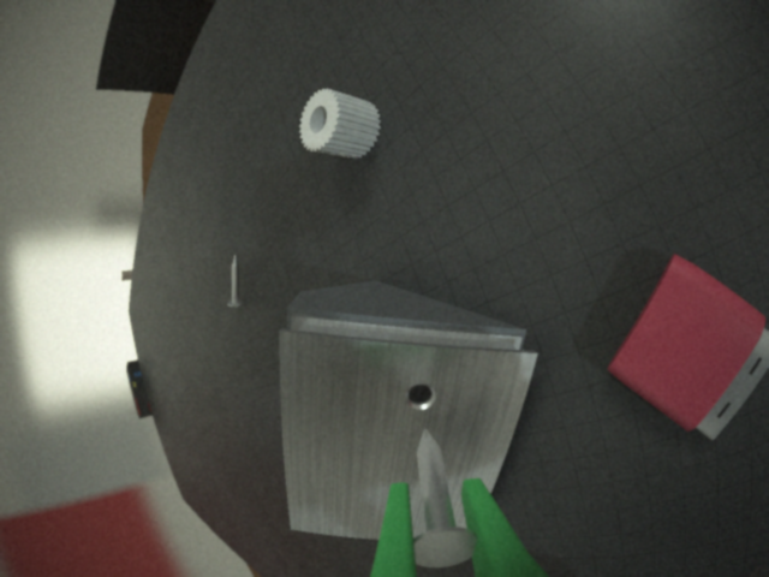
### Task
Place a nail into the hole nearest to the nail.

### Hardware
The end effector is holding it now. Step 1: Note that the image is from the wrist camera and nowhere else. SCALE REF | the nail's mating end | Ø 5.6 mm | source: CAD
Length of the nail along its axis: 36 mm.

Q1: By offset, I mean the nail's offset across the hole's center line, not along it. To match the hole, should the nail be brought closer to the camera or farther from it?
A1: Closer
